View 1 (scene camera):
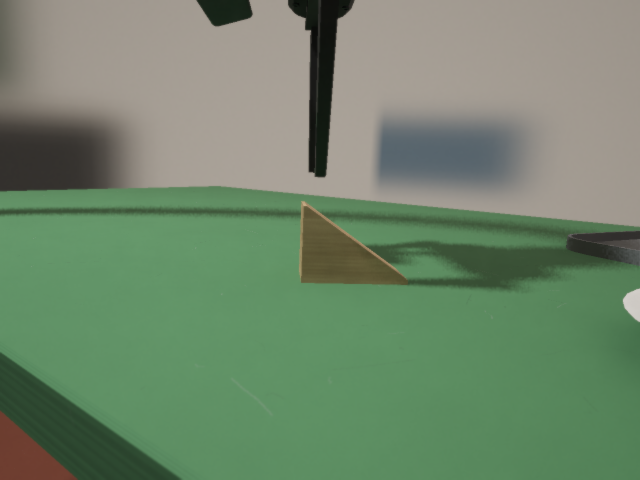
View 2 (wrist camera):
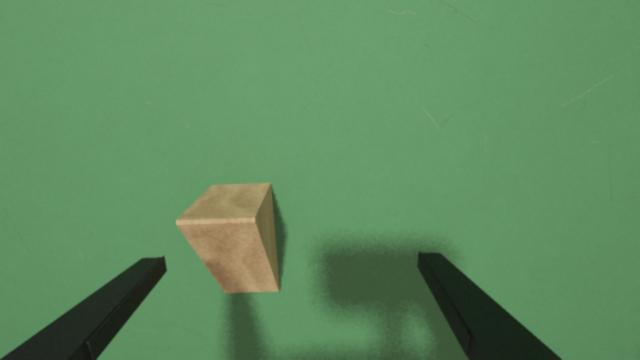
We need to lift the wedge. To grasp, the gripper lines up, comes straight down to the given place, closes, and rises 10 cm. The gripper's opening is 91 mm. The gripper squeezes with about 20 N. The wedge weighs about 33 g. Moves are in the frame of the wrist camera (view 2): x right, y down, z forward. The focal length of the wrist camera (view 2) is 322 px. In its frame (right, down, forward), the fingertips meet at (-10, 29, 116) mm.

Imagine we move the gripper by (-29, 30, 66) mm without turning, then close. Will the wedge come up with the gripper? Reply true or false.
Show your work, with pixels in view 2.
Open fingertips: (170, 285) and (331, 282)
Their height above the table: 10 mm
Way in: clear.
The fingers overlap it by 2 mm from their tips.
Width at the pads: 31 mm
Once gripped, the pads press on it head-on.
Weight: about 33 g
Center of mass: (239, 236), 31 mm horizontally from the middle of where it's gripped
The pads can hold that.
Answer: true

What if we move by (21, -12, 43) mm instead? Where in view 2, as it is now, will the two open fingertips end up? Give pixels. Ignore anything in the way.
(249, 216) and (433, 213)

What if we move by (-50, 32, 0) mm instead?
(28, 351) and (280, 346)

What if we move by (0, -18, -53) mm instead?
(35, 240) and (499, 232)

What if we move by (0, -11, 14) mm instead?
(182, 226) and (407, 222)
